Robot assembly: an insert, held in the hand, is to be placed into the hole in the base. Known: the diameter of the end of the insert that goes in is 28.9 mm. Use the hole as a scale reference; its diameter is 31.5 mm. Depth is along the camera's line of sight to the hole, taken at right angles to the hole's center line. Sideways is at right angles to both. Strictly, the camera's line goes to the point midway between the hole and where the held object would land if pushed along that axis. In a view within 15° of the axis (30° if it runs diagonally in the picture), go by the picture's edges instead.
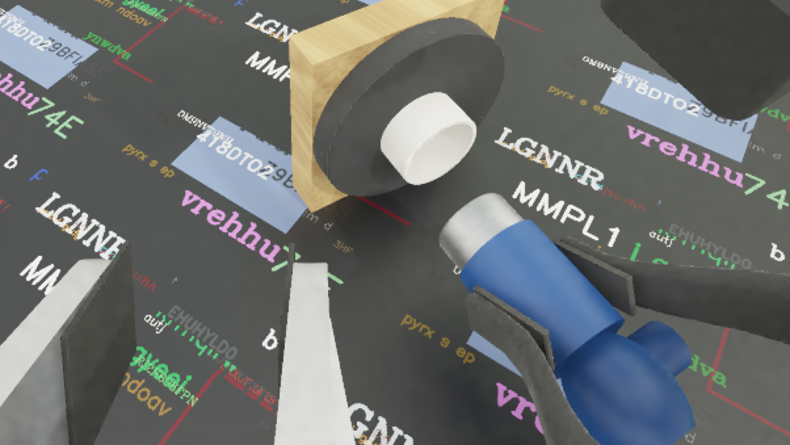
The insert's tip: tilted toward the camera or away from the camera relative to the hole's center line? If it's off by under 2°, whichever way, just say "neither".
neither
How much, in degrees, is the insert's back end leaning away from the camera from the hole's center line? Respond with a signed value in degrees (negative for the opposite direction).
+1
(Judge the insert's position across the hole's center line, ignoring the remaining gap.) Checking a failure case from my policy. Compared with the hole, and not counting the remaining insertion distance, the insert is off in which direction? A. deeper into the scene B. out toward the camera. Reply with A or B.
B
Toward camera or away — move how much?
6 mm away from the camera.
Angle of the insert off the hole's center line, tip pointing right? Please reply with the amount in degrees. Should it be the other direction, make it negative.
-1
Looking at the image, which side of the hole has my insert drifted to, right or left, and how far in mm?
Left, 8 mm
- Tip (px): [468, 219]
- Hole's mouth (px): [441, 153]
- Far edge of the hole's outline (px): [451, 166]
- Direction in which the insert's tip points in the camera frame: [-0.51, -0.64, 0.57]
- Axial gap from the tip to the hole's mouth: 30 mm
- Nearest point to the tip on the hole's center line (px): [490, 208]
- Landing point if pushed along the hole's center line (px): [420, 162]
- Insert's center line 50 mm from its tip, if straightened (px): [566, 333]
